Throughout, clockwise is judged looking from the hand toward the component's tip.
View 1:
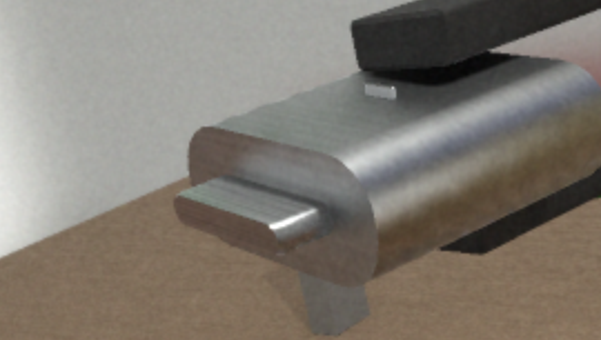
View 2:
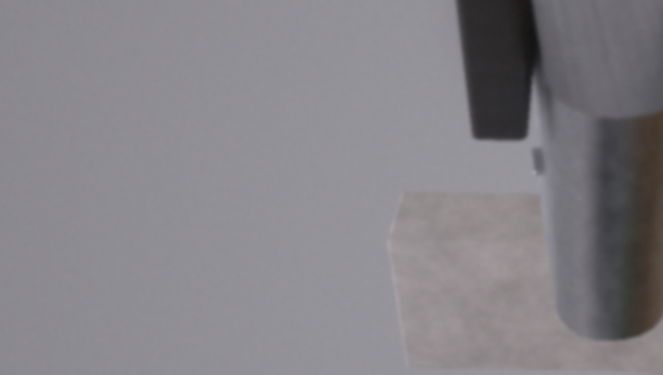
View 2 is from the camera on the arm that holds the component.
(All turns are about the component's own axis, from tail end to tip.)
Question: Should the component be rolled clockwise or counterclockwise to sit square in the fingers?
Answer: clockwise

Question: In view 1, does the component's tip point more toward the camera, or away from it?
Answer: toward

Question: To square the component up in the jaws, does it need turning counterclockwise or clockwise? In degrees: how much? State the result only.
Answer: clockwise, 9 degrees
